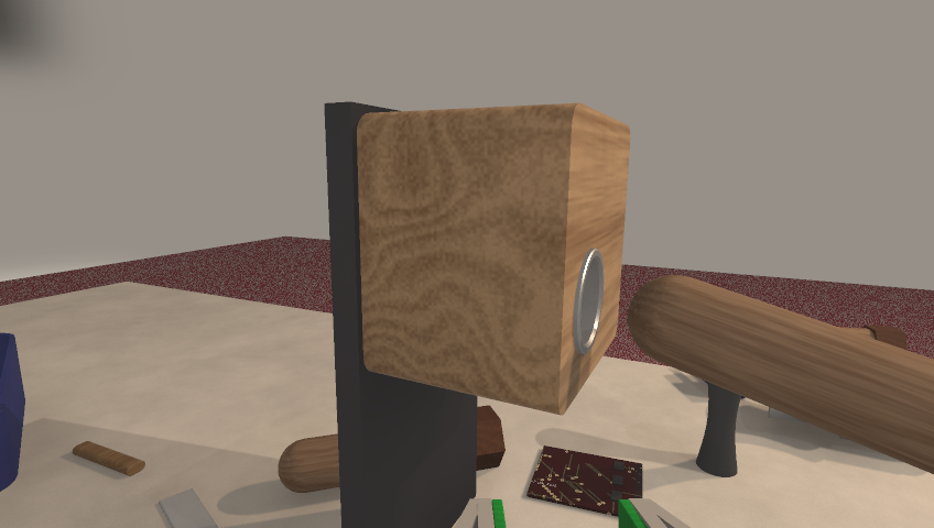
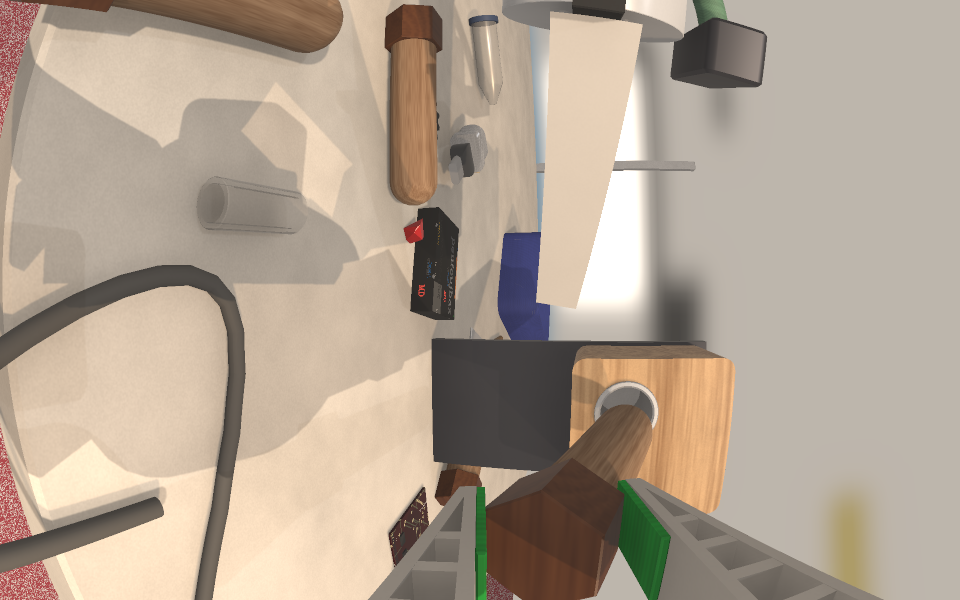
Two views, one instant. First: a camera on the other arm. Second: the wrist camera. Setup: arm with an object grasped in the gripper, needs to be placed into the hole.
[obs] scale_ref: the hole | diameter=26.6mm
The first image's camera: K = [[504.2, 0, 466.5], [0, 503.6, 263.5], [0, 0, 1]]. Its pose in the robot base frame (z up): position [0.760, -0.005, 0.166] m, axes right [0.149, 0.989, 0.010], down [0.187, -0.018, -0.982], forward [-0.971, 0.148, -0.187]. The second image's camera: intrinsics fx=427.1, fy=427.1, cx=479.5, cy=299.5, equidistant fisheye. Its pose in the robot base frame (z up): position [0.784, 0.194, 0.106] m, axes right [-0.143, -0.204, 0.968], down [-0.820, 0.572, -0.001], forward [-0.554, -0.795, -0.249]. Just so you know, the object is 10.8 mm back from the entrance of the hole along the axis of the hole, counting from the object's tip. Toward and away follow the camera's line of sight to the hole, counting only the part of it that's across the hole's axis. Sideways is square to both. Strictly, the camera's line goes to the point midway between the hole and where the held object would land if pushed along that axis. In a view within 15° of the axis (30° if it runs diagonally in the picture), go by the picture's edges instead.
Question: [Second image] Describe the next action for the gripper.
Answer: Swing the object's tail end 13 degrees to the right and 6 degrees away from the viewer, pivoting on its tip. Move the object 0.9 mm to the right and 2.9 mm toward the viewer. Then slide it straight in.
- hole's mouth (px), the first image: (592, 301)
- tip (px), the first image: (630, 303)
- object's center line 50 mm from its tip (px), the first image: (817, 373)
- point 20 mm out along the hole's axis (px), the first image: (662, 310)
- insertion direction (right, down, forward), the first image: [-0.89, -0.09, 0.44]
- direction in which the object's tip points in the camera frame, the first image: [-0.86, -0.34, 0.39]
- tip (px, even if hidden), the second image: (628, 425)
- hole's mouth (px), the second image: (626, 413)
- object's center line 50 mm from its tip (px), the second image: (605, 461)
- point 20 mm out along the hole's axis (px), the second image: (630, 425)
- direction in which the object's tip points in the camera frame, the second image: [0.48, 0.01, 0.87]
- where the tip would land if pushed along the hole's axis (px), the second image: (626, 419)
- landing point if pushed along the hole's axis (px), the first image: (594, 298)
